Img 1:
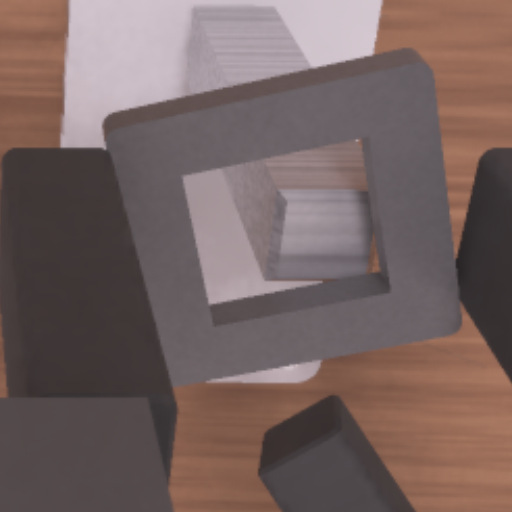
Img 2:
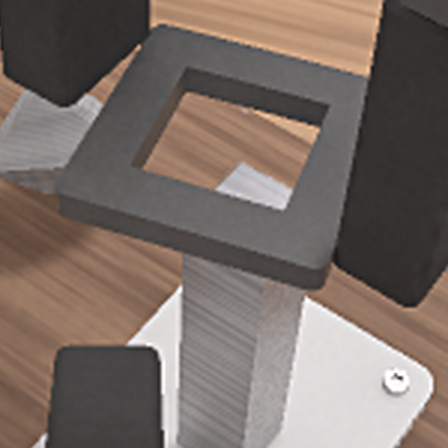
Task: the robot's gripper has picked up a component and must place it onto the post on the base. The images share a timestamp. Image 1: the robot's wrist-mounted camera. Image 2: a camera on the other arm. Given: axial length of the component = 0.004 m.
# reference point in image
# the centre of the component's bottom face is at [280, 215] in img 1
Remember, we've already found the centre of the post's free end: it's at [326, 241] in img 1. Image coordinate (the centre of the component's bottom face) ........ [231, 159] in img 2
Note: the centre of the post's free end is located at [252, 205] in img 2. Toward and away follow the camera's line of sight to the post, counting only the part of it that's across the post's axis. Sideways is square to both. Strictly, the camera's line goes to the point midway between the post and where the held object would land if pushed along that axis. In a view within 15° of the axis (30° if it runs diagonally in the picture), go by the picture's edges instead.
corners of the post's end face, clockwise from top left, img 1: [287, 201], [379, 202], [365, 279], [276, 278]
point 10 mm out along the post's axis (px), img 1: [353, 296]
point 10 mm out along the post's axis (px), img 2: [258, 144]
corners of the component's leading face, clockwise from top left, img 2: [156, 46], [393, 110], [320, 296], [52, 215]
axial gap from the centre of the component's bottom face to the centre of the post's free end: 1 mm
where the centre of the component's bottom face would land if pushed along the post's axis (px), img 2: [231, 165]
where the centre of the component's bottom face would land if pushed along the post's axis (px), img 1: [277, 210]
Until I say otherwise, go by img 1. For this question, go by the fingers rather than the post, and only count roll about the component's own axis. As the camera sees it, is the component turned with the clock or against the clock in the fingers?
against
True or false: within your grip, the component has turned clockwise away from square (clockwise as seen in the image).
False
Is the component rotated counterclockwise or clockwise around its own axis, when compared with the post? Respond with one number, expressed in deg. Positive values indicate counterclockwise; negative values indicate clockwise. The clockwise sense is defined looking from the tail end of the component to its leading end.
+15
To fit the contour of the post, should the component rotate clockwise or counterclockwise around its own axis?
clockwise
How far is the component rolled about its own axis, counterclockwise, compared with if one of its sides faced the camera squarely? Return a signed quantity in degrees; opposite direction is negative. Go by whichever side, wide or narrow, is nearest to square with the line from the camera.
-11
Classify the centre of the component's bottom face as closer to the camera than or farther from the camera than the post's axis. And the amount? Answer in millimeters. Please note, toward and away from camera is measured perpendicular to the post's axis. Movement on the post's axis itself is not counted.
6 mm closer
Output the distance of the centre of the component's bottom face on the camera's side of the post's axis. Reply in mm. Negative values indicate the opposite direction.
+6
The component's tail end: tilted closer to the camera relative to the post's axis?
yes
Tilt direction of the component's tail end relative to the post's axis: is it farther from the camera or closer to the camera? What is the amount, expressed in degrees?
2° closer
